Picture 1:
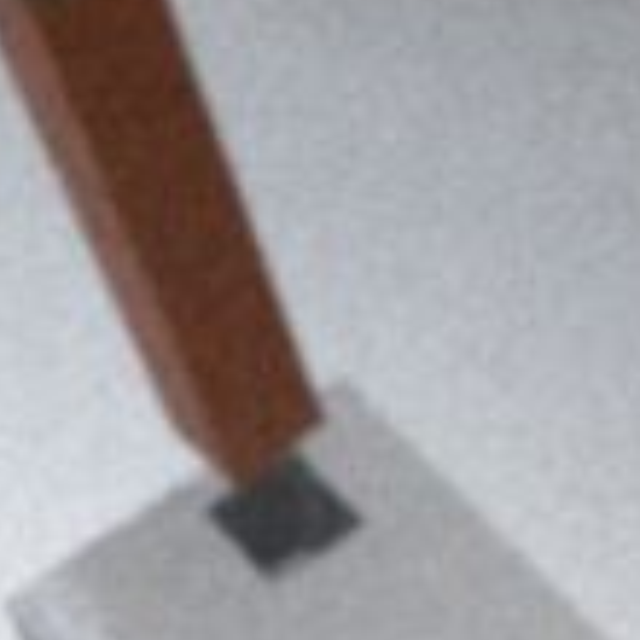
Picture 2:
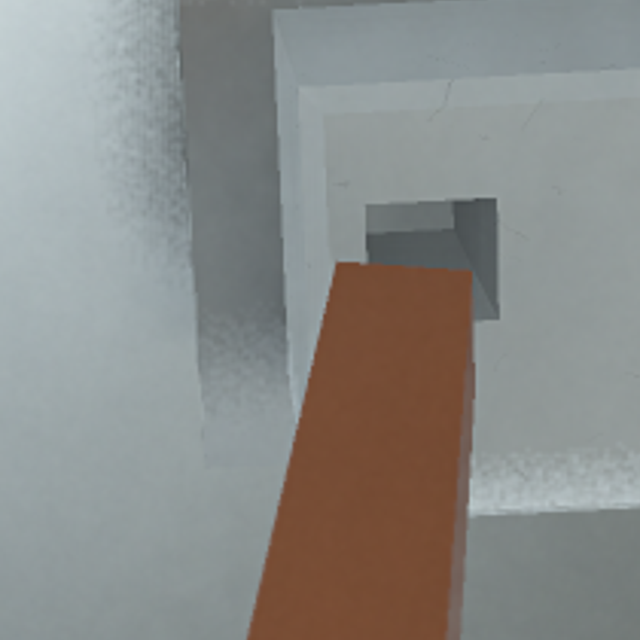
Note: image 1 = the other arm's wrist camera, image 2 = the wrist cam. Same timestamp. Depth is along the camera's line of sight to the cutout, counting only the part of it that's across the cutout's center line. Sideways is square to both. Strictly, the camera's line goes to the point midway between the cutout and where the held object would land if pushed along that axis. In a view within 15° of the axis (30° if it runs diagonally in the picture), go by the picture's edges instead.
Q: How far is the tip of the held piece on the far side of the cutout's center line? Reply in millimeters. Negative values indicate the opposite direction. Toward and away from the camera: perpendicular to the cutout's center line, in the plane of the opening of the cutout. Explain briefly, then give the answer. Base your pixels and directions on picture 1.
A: Picture 1: tip at (249, 428), cutout at (284, 516)
Picture 2: tip at (405, 325), cutout at (432, 262)
Let g be the gap along the axis, d the offset away from picture 1's camera, and s the offset to the right in picture 1
s ≈ -2.3 mm
In picture 1 it looks 8.2 mm out along the axis: 0.55 g + 0.83 d + 0.01 s = 8.2
In picture 2 it looks 3.5 mm out along the axis: 0.47 g - 0.7 d - 0.53 s = 3.5
Solving: g = 9.9 mm, d = 3.4 mm
Answer: +3.4
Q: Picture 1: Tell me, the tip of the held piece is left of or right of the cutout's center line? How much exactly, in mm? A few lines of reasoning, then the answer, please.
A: Tip at (249, 428), cutout at (284, 516)
Gap along the axis ≈ 9.8 mm
Pushed straight in, it lands at (257, 489)
Its miss has a component of 24.2 px left
Scale that way ≈ 10.6 px/mm
Offset = 24.2 / 10.6 = 2.3 mm
Answer: Left, 2.3 mm
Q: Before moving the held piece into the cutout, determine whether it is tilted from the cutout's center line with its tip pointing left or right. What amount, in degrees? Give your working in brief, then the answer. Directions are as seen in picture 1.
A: Tip at (249, 428)
30 mm back along its center line: (141, 167)
If it were straight, that would be at (222, 201)
The difference has a component of 78.5 px left
At about 12.73 px/mm, that's 78.5 / 12.73 = 6.2 mm
Its tail end leans asin(6.2 / 30) = 12° that way, so its tip points right
Answer: Right, 12 deg
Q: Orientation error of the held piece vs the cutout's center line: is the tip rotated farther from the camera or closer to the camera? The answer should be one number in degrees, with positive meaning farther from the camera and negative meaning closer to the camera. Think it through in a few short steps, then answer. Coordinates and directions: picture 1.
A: Tip at (249, 428)
30 mm back along its center line: (141, 167)
If it were straight, that would be at (222, 201)
The difference has a component of 51.8 px farther from the camera
At about 9.64 px/mm, that's 51.8 / 9.64 = 5.4 mm
Its tail end leans asin(5.4 / 30) = 10° that way, so its tip points closer to the camera
Answer: -10
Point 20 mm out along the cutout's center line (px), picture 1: (271, 387)
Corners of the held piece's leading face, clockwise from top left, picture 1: (174, 435), (261, 371), (326, 421), (237, 488)
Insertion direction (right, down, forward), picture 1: [0.03, 0.48, 0.88]
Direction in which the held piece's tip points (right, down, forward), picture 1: [0.25, 0.59, 0.77]
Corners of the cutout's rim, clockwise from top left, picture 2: (364, 204), (497, 197), (499, 319), (369, 326)
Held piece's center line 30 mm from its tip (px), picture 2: (364, 617)
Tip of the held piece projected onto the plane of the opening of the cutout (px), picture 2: (384, 266)
